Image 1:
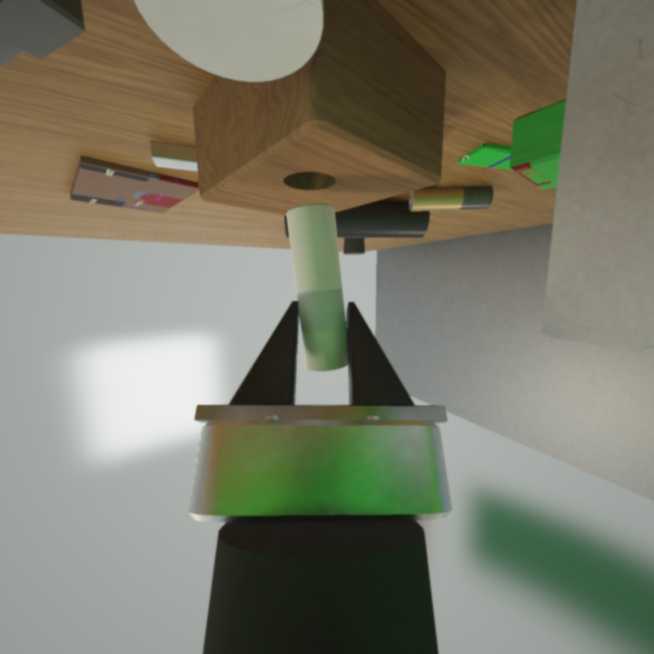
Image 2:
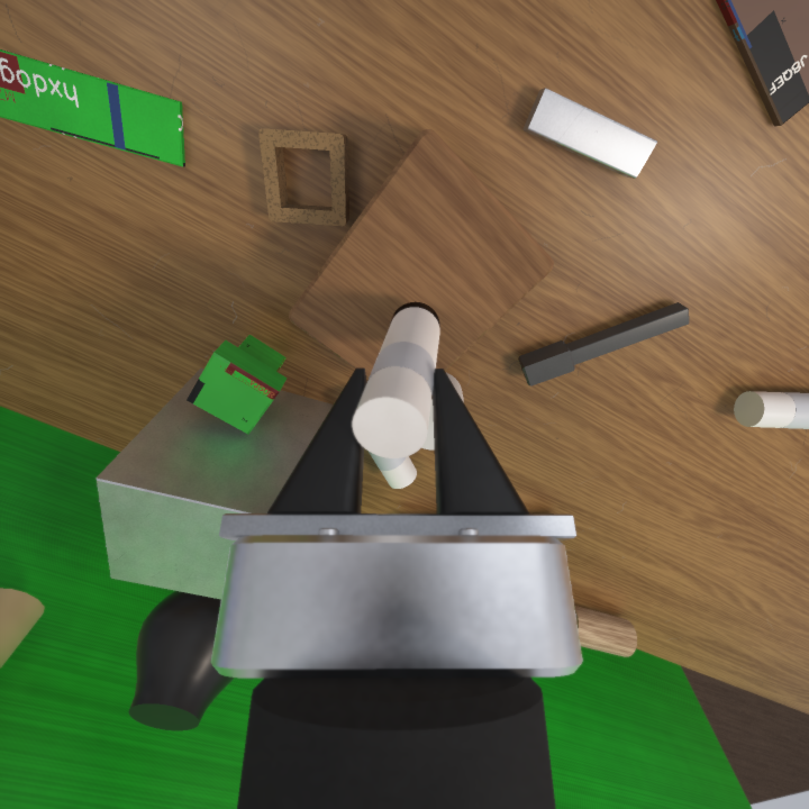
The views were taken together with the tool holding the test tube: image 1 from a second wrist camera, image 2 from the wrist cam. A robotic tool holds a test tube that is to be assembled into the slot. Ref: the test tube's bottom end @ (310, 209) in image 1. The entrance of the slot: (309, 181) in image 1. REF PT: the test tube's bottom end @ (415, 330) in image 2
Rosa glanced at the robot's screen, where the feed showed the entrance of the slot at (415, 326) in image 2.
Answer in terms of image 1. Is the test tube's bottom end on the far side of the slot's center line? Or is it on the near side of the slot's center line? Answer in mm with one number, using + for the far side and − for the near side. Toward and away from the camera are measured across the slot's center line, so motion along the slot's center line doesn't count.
2.2

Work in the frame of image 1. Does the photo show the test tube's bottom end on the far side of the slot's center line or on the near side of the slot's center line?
Far side

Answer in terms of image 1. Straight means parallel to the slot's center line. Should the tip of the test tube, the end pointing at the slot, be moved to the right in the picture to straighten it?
Yes

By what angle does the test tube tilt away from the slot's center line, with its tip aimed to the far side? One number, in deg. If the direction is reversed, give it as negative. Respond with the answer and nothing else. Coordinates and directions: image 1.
0.0

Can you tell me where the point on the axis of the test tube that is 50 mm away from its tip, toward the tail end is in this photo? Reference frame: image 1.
(323, 328)

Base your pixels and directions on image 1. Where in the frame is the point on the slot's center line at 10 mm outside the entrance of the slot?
(310, 208)

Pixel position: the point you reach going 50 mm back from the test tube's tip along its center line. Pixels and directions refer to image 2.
(398, 396)

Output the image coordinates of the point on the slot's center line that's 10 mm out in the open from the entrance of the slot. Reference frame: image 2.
(415, 335)

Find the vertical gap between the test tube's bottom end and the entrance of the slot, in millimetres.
9.9 mm

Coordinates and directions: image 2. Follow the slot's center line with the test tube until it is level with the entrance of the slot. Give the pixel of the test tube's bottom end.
(415, 321)

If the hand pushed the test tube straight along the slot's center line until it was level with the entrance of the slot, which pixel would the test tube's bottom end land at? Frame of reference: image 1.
(309, 183)

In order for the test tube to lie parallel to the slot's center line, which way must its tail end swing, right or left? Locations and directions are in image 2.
Right
